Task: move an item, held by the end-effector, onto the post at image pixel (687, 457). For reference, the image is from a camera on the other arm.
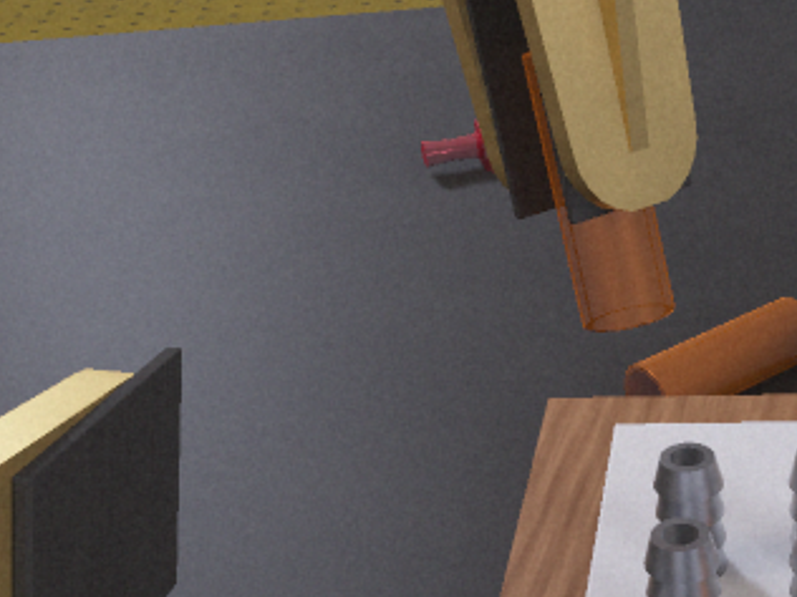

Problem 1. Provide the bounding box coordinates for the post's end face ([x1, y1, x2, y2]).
[659, 442, 715, 471]
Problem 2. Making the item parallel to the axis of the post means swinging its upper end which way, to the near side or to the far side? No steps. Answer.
near side
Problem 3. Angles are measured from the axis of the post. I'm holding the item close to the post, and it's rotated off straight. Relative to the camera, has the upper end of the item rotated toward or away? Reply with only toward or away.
away
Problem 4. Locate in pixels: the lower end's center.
(629, 317)
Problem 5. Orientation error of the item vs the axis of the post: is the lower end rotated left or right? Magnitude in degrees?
right, 8 deg
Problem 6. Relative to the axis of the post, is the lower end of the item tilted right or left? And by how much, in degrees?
right, 8 deg
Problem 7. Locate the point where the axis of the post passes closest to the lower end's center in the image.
(680, 325)
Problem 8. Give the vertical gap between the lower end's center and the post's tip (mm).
23 mm
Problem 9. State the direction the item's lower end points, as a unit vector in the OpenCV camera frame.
[0.21, 0.95, 0.25]
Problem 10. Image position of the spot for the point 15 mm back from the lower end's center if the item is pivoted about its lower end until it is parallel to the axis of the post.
(622, 225)
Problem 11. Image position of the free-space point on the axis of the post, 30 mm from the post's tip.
(677, 281)
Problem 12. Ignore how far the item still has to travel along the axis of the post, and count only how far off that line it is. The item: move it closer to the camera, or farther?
Closer
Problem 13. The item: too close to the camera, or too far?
Too far
